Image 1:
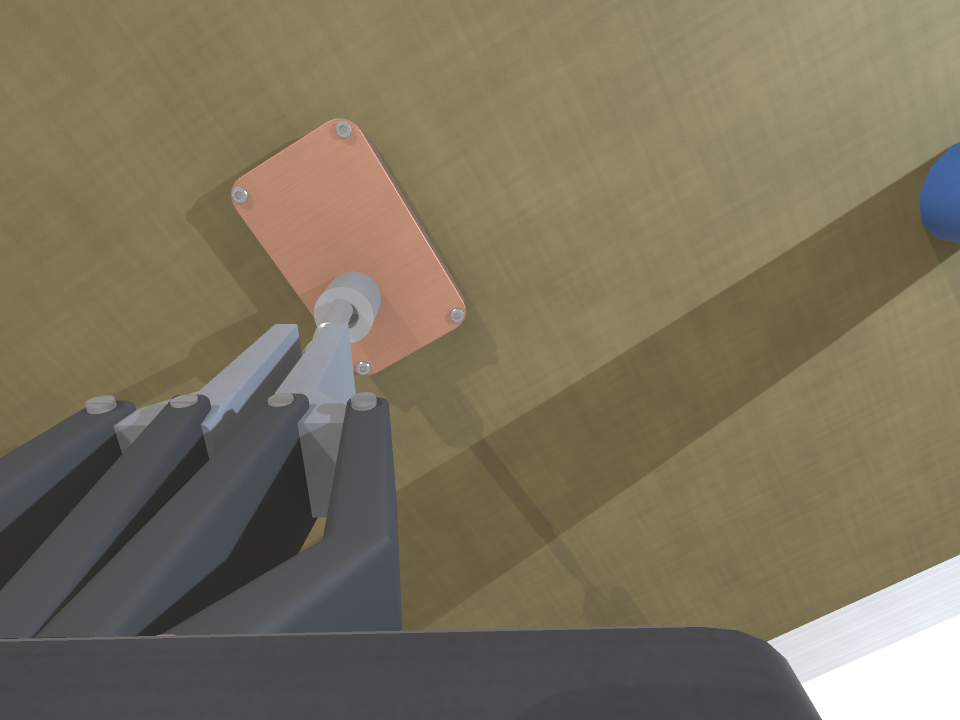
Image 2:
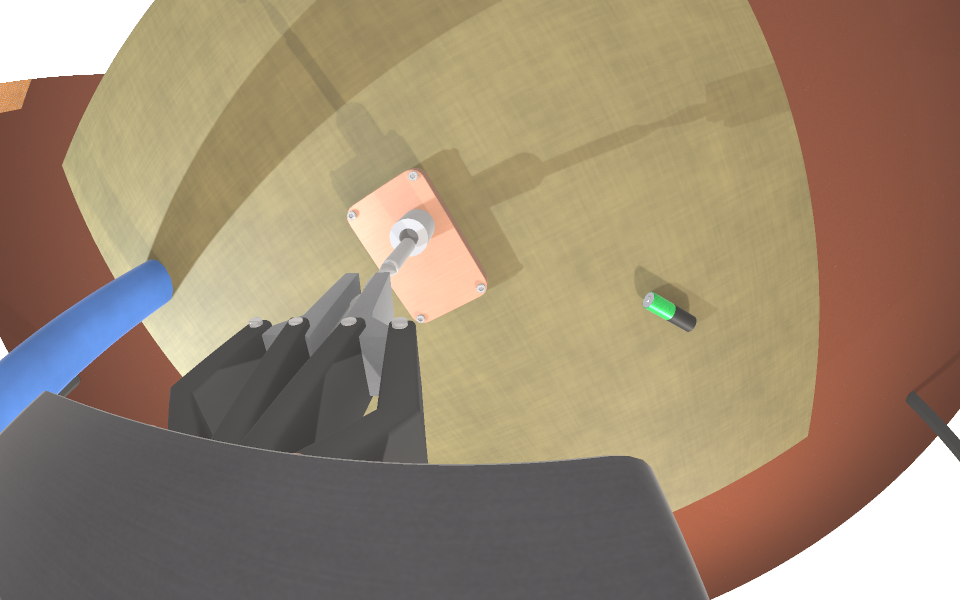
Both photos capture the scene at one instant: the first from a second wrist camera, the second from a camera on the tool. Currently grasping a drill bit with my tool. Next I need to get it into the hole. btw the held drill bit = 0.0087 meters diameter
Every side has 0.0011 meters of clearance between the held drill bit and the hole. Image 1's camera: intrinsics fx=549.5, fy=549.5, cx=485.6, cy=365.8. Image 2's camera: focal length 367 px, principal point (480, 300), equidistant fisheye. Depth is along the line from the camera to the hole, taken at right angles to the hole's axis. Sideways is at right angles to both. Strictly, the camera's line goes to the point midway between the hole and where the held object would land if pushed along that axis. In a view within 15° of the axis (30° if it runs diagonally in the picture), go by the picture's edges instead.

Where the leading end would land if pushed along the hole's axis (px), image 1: (342, 307)
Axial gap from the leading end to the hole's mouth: 2.4 mm
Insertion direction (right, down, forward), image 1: [-0.07, -0.37, 0.93]
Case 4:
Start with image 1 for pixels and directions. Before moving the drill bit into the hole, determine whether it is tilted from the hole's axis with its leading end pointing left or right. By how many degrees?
2° left
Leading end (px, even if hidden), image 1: (341, 309)
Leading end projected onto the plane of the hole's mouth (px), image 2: (409, 243)
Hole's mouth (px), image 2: (408, 237)
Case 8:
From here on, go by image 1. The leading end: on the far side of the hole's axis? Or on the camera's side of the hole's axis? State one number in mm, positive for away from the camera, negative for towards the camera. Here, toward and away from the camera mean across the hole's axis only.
-2.7
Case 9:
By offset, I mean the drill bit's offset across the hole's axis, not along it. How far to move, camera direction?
2.7 mm away from the camera.
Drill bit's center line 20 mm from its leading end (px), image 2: (398, 256)
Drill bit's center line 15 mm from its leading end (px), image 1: (336, 319)
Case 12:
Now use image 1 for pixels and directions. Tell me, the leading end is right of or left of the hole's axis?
Left
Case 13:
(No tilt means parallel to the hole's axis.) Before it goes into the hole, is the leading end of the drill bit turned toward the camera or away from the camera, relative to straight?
away
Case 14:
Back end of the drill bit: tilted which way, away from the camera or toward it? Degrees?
Toward the camera, 3°
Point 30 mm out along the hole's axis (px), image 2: (396, 253)
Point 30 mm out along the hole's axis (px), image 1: (329, 340)
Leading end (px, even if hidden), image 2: (408, 244)
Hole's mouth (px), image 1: (343, 315)
